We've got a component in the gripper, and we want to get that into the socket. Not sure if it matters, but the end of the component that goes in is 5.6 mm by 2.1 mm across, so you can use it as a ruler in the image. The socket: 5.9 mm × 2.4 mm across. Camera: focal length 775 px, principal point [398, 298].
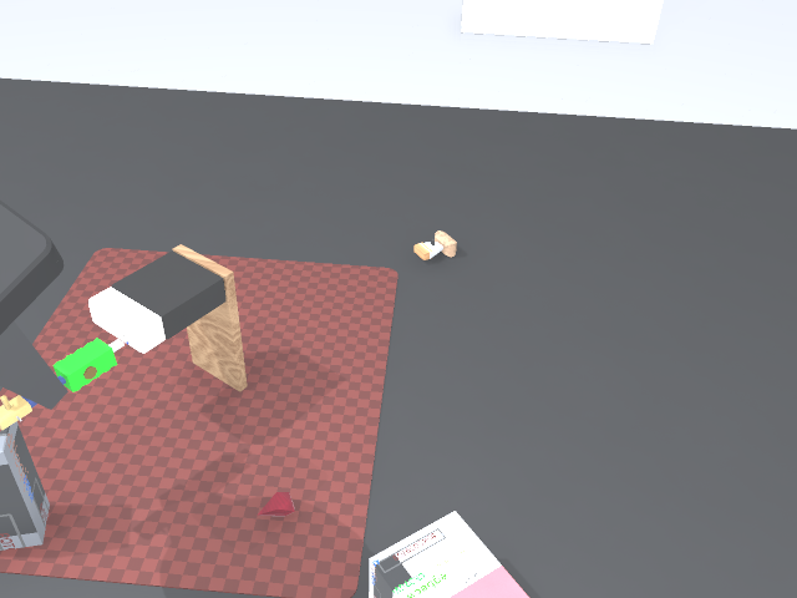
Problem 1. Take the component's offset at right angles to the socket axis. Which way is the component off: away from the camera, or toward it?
toward
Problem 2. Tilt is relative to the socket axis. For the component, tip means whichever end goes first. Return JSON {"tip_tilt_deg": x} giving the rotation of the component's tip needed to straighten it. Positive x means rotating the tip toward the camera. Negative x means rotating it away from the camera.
{"tip_tilt_deg": -2.7}
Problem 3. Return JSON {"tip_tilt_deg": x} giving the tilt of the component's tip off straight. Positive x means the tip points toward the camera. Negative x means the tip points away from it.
{"tip_tilt_deg": 2.7}
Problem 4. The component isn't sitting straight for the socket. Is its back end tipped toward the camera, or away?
Away
